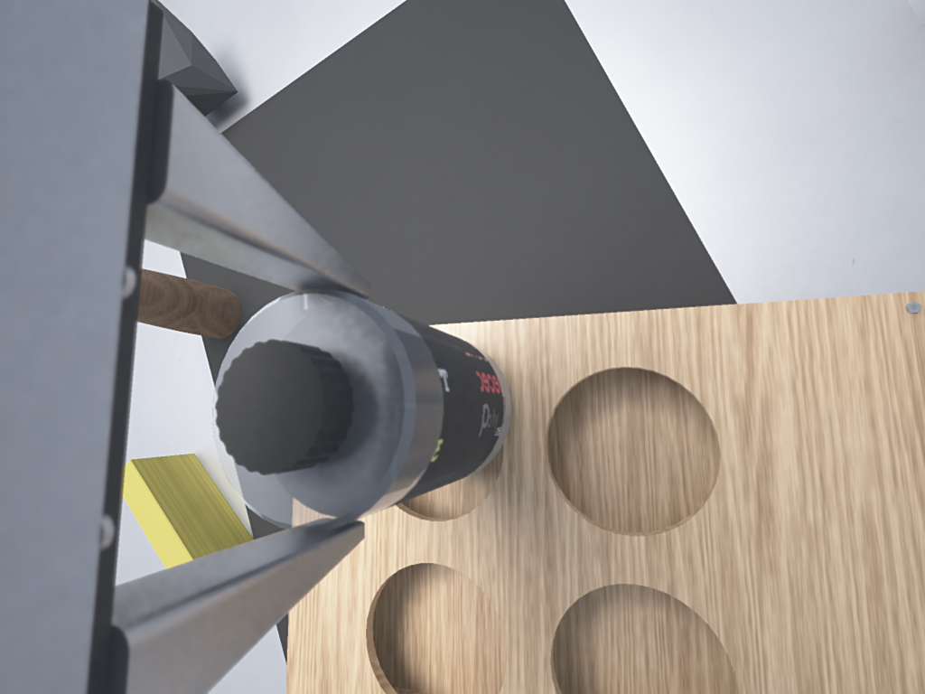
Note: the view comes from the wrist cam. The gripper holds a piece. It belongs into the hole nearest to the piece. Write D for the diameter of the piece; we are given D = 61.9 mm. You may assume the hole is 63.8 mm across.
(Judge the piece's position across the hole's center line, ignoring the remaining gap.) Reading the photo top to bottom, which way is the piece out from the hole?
Toward the top
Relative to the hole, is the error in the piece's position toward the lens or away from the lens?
Toward the lens
